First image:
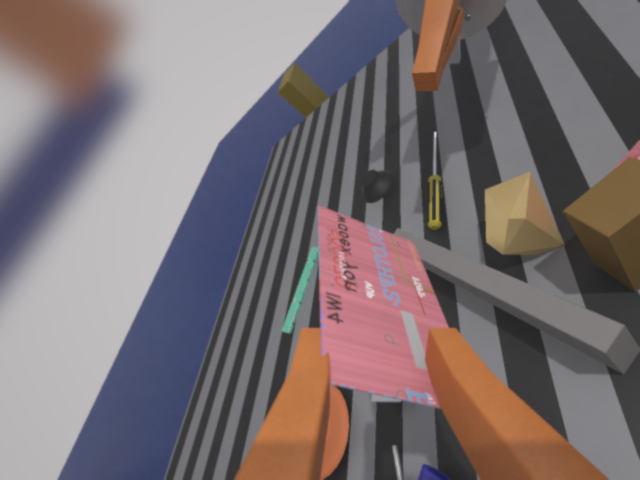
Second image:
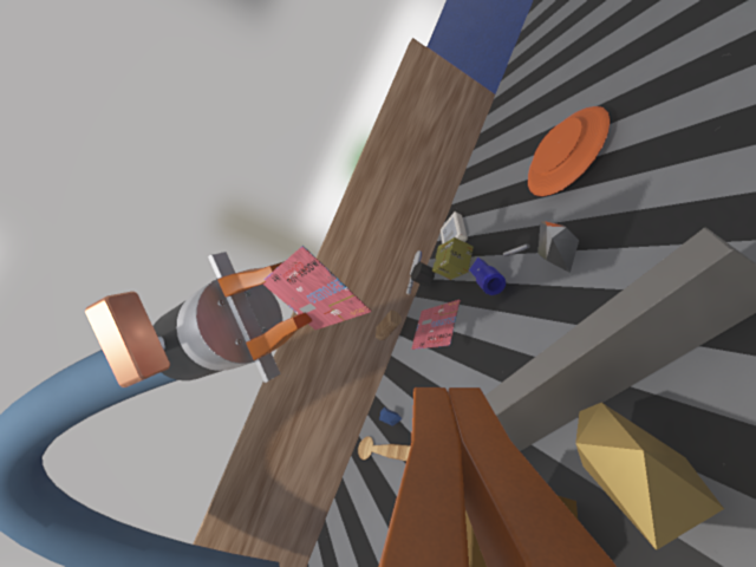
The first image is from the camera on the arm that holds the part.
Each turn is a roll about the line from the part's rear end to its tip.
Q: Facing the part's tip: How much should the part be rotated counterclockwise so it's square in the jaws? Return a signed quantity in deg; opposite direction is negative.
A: -25
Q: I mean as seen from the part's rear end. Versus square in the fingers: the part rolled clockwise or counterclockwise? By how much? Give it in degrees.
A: clockwise, 25°
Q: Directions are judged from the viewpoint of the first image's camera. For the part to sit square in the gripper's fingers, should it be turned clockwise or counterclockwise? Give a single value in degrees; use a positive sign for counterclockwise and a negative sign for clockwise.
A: 25
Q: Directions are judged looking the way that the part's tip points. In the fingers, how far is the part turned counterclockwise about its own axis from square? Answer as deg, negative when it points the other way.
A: -25
